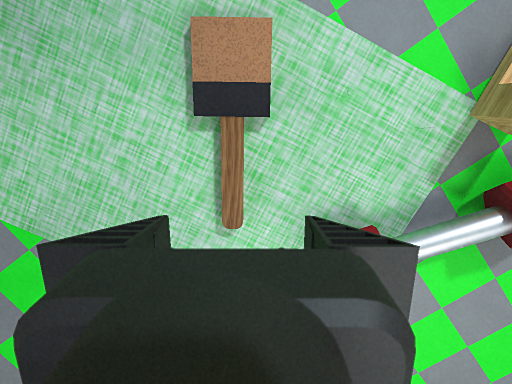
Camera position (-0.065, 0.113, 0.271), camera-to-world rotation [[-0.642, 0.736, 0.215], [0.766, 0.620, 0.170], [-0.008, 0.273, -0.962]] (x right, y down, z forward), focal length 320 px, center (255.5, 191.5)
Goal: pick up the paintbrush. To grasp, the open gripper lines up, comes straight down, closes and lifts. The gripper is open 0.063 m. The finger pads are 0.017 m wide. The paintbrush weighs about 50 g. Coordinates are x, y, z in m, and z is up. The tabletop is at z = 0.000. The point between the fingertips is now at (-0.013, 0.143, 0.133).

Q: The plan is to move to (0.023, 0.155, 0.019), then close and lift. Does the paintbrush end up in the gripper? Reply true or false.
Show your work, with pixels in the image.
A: Open fingertips: (192, 217) and (267, 217)
Their height above the table: 0.019 m
Way in: clear.
Between the pads: nothing. They close 0.007 m short of it.
Answer: false
